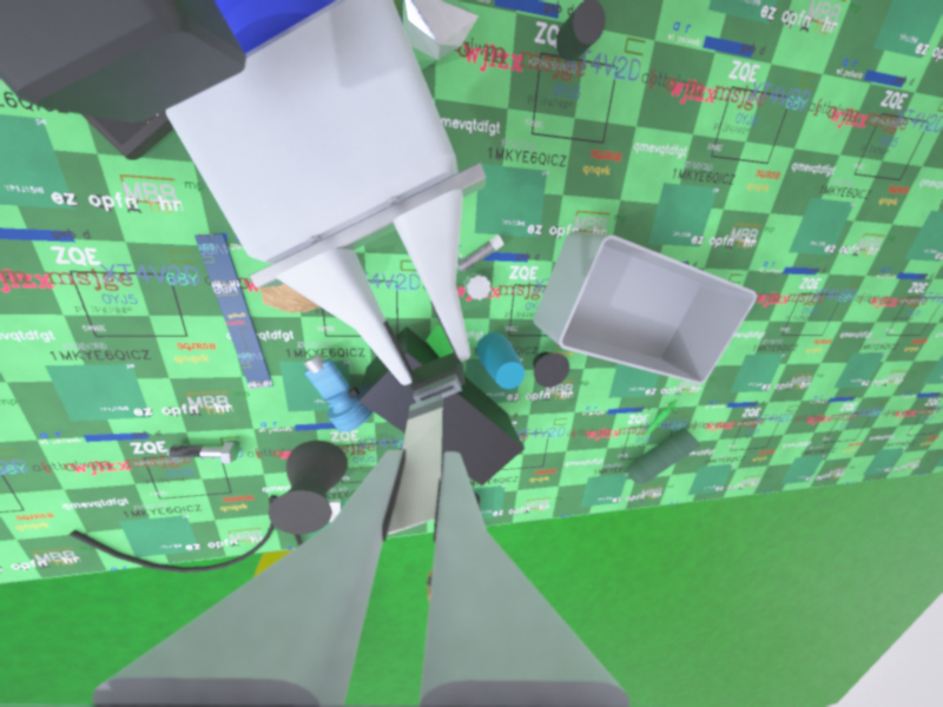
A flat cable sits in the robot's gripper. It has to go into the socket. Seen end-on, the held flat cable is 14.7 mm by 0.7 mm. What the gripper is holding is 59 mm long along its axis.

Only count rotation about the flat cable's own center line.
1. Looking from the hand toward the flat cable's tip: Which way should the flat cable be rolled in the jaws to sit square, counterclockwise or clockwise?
clockwise
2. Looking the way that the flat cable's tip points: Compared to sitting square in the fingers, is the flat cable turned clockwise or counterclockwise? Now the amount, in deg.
counterclockwise, 25 deg
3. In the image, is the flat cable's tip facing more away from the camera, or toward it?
away
